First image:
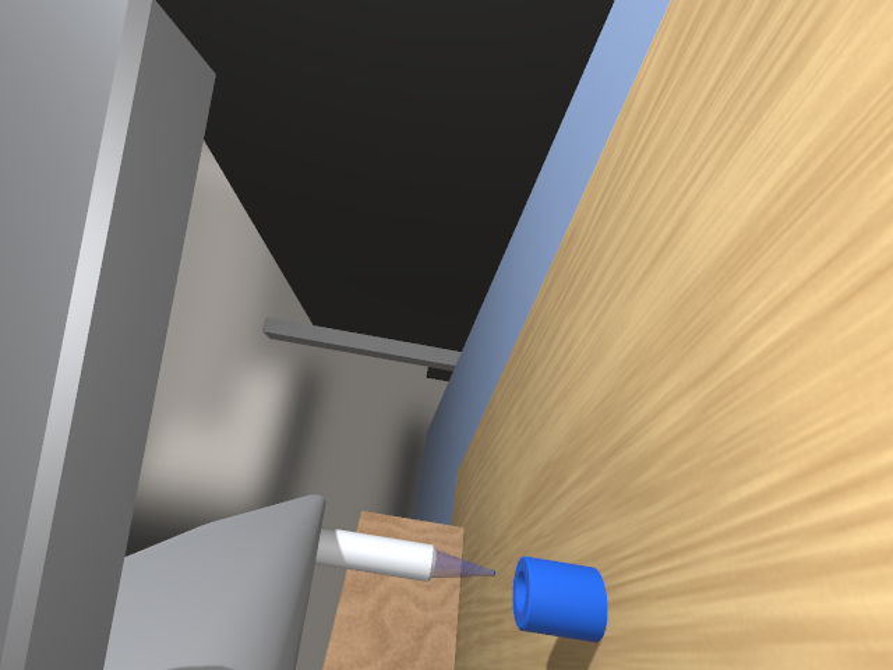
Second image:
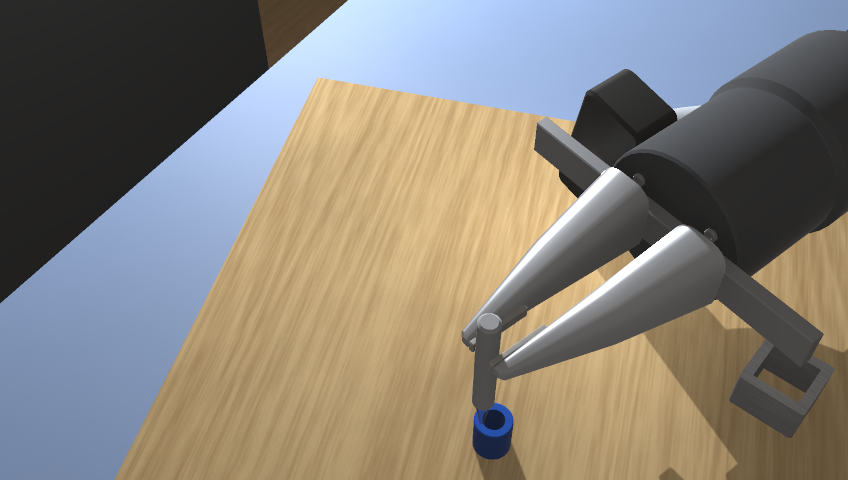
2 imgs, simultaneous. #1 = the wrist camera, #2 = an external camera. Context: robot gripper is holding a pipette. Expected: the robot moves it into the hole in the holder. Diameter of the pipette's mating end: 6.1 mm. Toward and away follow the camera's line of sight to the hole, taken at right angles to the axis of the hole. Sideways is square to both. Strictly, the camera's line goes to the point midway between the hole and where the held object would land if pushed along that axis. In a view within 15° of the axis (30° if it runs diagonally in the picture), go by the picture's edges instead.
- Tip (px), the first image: (494, 573)
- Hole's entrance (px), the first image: (520, 591)
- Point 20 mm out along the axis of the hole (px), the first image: (435, 577)
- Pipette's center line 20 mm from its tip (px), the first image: (414, 560)
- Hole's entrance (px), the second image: (493, 419)
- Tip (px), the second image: (481, 423)
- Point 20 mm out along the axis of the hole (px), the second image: (496, 391)
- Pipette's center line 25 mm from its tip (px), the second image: (484, 387)
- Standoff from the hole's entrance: 5 mm
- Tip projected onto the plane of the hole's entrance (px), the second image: (480, 430)
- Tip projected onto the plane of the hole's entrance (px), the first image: (514, 576)
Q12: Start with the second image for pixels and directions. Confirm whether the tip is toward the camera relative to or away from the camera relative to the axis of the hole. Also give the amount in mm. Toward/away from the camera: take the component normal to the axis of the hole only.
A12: 5 mm toward
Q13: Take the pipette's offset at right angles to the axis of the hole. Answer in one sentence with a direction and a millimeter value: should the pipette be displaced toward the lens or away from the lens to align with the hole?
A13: It should be displaced 5 mm away from the lens.
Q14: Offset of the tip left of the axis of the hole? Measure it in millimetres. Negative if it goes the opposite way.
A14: 4
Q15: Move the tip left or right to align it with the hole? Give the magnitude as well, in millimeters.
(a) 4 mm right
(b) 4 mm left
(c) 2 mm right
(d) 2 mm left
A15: a
